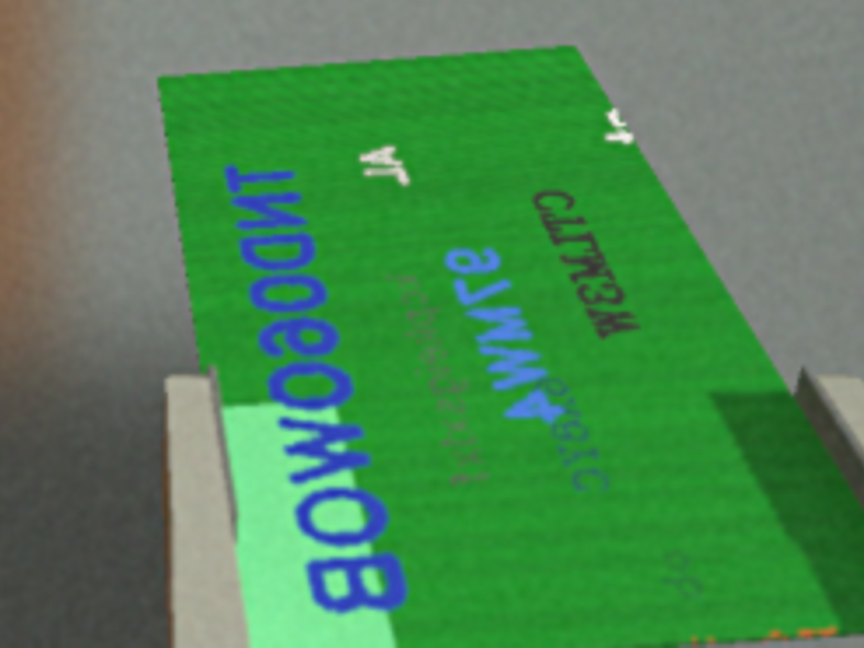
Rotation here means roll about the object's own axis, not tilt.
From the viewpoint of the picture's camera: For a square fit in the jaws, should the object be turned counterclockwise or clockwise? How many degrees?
5° clockwise
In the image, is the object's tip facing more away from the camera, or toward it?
away
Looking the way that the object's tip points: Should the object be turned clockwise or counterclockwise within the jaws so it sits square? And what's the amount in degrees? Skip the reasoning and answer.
5° clockwise
